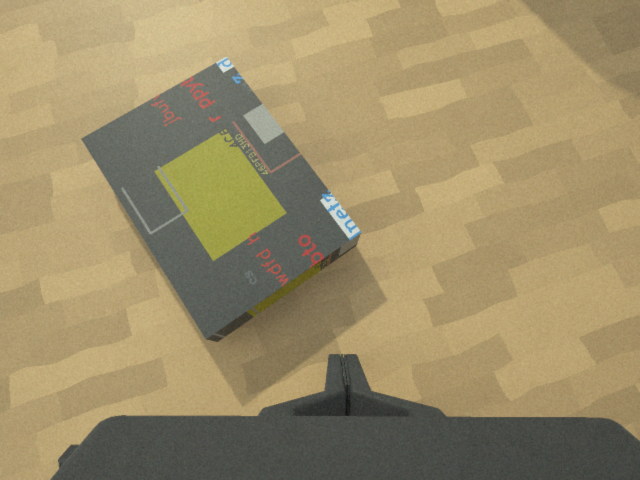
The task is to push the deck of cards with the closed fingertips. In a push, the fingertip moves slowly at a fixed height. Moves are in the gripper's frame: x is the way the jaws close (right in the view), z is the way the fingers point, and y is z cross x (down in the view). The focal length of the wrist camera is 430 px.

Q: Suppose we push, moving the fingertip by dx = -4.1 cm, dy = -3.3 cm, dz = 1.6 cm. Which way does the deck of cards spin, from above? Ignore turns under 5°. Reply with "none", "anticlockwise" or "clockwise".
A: clockwise
